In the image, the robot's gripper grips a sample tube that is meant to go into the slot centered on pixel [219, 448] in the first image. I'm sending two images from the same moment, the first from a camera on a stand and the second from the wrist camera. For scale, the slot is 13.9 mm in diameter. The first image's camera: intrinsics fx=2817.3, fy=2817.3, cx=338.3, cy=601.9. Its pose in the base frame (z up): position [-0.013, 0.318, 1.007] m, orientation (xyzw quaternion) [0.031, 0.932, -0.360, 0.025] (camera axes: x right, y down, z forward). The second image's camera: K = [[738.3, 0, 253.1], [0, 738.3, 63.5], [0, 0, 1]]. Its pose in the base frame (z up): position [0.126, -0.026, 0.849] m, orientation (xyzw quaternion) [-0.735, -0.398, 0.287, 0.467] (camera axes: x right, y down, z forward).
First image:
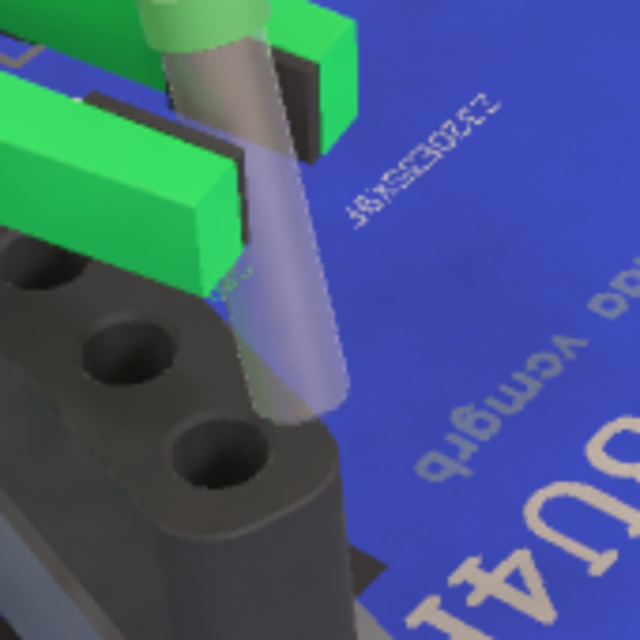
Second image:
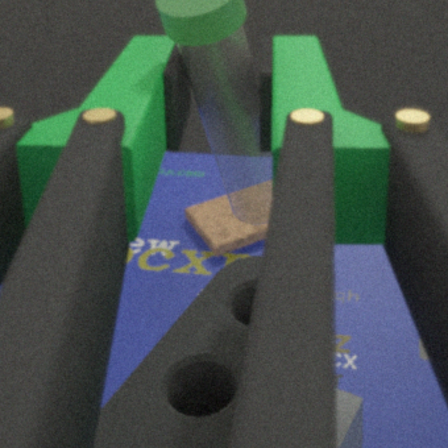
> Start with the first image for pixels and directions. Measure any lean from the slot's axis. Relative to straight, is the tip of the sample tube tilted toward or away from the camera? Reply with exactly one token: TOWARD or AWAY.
TOWARD
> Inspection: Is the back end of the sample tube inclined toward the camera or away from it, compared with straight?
The back end is inclined 15° away from the camera.
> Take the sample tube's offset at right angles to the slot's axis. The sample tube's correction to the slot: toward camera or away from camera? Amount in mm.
Away from camera, 9.1 mm.
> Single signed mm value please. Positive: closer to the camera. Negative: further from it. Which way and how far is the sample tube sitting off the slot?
9.1
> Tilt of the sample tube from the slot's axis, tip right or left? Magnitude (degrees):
Right, 7°
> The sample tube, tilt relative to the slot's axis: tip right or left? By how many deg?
Right, 7°
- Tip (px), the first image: [302, 400]
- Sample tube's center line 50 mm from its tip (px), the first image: [215, 51]
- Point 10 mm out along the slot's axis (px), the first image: [211, 396]
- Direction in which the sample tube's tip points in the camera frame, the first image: [0.21, 0.82, 0.53]
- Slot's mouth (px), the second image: [261, 301]
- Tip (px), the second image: [260, 204]
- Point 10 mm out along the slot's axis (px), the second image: [259, 266]
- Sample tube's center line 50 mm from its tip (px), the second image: [210, 35]
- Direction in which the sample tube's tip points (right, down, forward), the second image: [0.20, 0.77, 0.60]
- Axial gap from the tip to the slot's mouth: 0.0157 m
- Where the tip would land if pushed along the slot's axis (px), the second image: [263, 258]
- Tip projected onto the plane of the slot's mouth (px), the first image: [311, 483]
